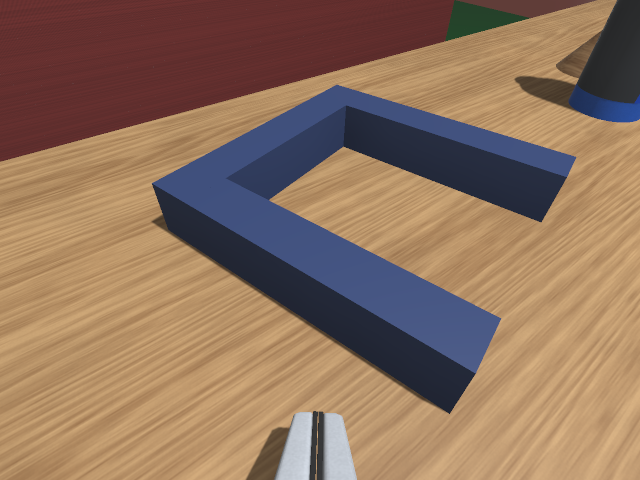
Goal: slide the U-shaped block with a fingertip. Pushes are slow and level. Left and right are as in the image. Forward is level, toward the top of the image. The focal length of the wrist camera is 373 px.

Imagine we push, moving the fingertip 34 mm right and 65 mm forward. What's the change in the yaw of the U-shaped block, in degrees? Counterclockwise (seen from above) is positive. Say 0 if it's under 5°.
12

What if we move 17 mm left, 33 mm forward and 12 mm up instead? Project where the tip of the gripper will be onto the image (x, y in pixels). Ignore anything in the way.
(264, 298)

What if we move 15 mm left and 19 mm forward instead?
(271, 354)

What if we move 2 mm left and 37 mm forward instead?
(312, 307)

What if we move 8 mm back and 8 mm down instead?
(317, 459)
